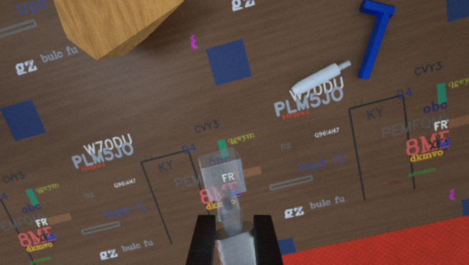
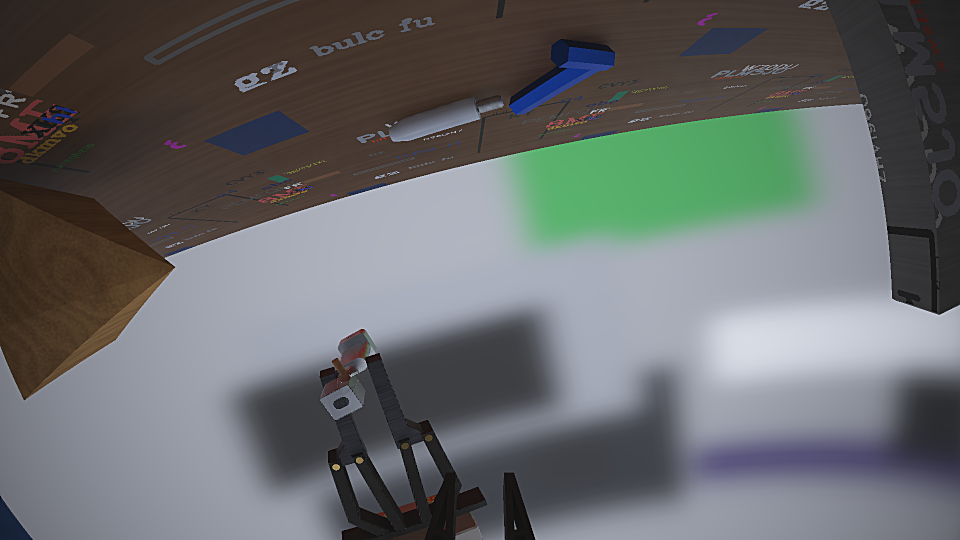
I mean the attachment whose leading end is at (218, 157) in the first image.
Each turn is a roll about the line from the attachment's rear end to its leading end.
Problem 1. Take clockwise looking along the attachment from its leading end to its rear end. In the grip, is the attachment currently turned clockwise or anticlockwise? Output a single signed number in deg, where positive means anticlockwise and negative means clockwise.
15

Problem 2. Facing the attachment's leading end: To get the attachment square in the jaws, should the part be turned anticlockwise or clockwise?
Clockwise

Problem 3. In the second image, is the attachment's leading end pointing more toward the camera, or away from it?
Toward

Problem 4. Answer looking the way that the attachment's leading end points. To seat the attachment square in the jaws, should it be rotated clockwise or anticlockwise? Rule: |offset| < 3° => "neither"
Anticlockwise

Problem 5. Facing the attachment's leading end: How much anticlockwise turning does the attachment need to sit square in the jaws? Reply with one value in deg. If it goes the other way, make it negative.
-15
